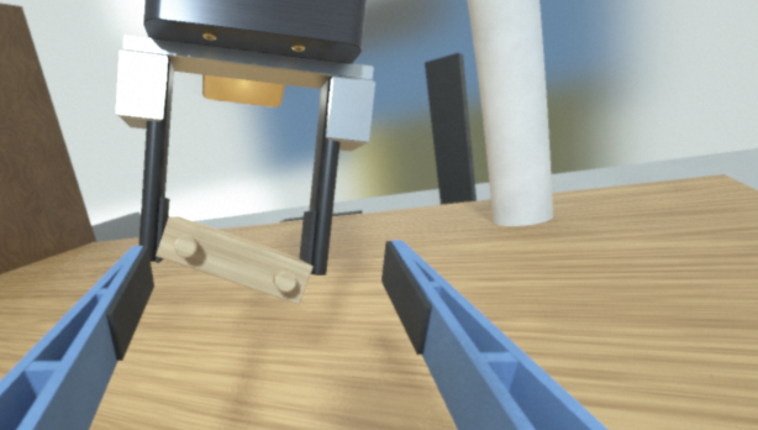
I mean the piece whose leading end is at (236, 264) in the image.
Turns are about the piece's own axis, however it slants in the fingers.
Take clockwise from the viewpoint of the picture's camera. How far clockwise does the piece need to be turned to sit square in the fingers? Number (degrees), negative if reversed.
-14
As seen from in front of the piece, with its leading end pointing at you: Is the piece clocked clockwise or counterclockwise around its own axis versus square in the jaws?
Clockwise
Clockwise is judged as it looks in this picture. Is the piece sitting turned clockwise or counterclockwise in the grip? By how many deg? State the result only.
Clockwise, 14°
